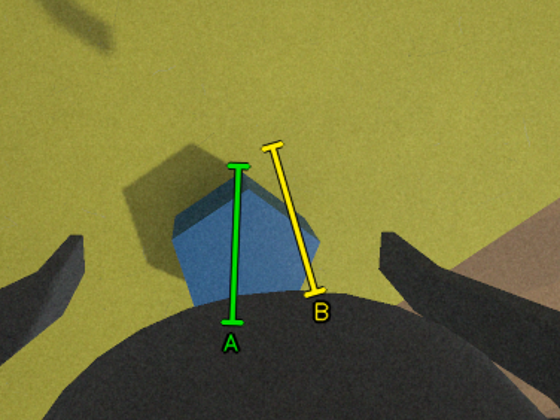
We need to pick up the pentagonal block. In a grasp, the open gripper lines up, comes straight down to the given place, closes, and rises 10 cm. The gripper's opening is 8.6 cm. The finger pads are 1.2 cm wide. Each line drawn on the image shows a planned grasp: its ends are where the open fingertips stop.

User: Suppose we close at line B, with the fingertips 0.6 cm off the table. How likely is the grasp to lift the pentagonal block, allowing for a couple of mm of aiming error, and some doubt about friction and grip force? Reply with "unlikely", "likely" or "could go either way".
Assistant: unlikely
